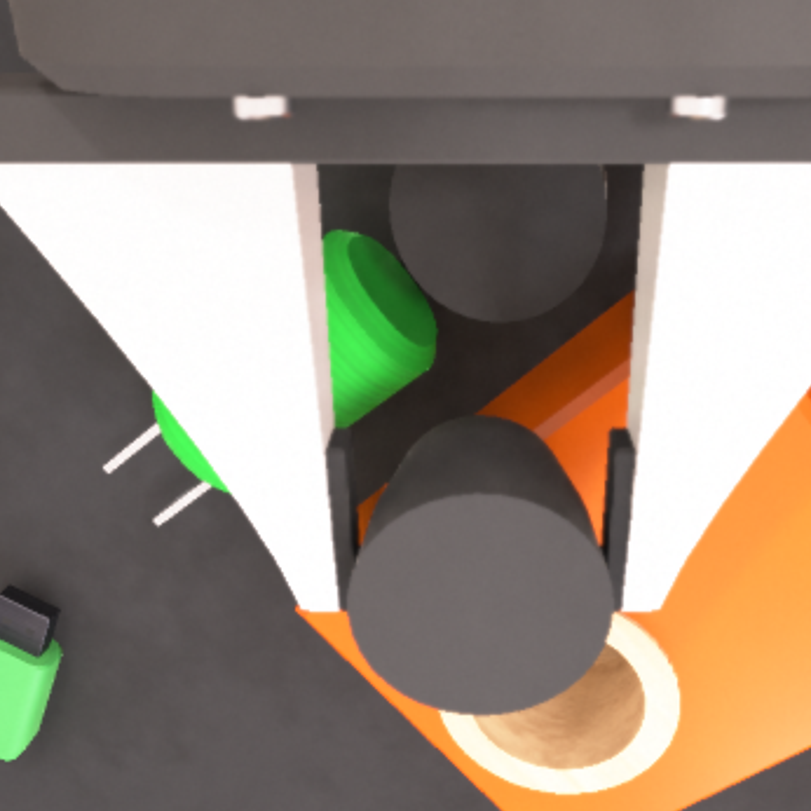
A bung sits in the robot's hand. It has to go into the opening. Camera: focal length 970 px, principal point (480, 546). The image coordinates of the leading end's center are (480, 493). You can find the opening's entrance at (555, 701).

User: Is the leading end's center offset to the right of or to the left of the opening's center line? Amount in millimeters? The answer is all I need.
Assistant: 17.8 mm left

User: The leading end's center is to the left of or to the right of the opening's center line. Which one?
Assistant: Left

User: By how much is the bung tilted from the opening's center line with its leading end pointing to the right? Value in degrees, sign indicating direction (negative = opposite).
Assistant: -10

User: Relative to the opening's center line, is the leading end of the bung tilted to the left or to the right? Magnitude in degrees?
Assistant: 10° left

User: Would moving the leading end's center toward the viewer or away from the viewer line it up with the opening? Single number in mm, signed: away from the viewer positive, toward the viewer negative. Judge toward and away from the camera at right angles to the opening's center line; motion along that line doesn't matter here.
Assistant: 35.4

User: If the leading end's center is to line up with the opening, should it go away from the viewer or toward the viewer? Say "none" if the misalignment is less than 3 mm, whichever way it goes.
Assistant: Away

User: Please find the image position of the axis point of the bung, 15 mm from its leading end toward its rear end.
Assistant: (480, 549)

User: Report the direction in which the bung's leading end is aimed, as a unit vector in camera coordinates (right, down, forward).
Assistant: [0.00, -0.50, 0.86]

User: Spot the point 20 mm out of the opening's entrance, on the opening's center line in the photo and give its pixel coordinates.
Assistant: (540, 789)

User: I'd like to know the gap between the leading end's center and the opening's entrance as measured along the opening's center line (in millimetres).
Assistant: 5.3

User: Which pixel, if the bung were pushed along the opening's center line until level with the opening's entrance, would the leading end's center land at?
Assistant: (486, 476)

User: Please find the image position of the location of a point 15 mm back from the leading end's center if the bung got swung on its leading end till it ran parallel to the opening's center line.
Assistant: (459, 547)
